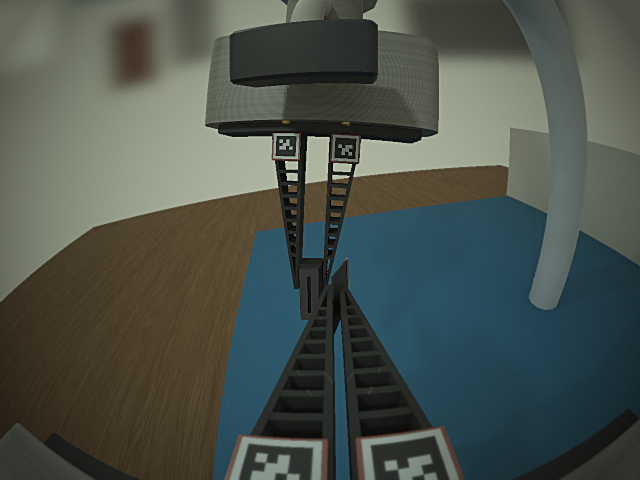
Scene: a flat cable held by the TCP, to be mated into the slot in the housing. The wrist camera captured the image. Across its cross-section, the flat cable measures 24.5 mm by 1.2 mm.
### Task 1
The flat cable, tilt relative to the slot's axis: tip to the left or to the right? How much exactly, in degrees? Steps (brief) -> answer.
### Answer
Tip at [348, 278]
50 mm back along its center line: [334, 303]
If it were straight, that would be at [348, 315]
The difference has a component of 16.0 px to the left
At about 2.36 px/mm, that's 16.0 / 2.36 = 6.8 mm
Its back end leans asin(6.8 / 50) = 8° that way, so its tip points to the right
Final answer: Right, 8°
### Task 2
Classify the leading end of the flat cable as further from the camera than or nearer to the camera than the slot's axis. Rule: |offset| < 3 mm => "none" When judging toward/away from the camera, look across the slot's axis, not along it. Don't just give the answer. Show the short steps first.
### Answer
Tip at [348, 278], slot at [309, 295]
Gap along the axis ≈ 3.7 mm
Pushed straight in, it lands at [348, 276]
Its miss has a component of 26.6 px nearer to the camera
Scale that way ≈ 1.5 px/mm
Offset = 26.6 / 1.5 = 17.7 mm
Final answer: Nearer
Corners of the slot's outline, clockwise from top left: [307, 276], [310, 276], [311, 313], [308, 313]
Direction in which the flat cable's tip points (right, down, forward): [0.20, -0.06, 0.98]
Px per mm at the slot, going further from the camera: 1.4
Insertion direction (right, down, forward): [0.08, -0.17, 0.98]
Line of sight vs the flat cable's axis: 14°
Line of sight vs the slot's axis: 24°
